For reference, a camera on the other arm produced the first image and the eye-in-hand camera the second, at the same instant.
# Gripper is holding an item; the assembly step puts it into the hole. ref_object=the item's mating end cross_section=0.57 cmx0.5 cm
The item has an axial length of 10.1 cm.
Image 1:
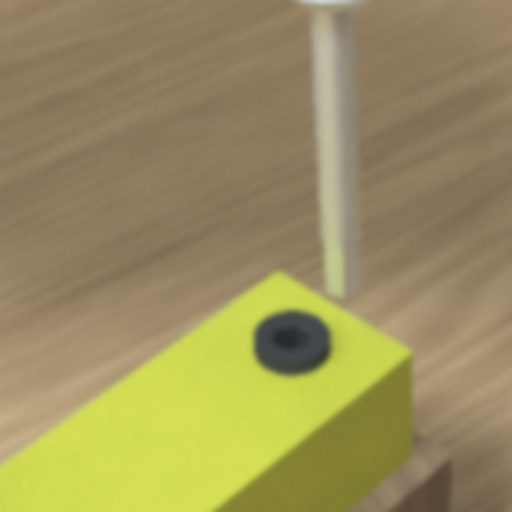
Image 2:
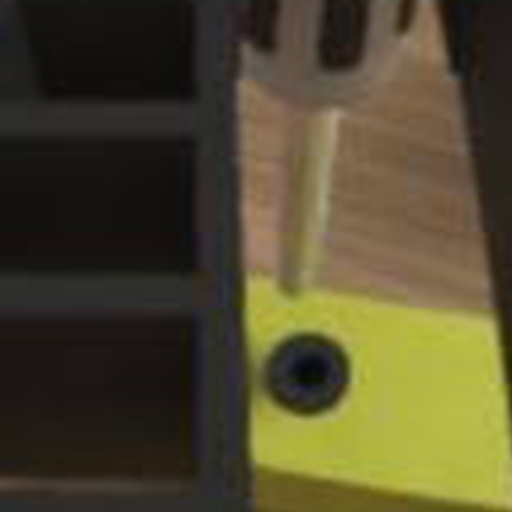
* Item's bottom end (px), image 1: [342, 287]
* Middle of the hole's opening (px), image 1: [291, 335]
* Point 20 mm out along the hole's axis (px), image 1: [284, 233]
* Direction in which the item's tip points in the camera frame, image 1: [-0.06, 0.64, 0.76]
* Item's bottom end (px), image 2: [295, 284]
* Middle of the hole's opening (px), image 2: [308, 369]
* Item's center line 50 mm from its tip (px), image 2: [317, 59]
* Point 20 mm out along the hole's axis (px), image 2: [317, 310]
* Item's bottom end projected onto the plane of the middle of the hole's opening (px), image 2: [291, 319]
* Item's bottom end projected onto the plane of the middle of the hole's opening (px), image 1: [345, 343]
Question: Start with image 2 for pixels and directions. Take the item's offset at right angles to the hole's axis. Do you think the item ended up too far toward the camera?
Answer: No
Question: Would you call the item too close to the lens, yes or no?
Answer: No
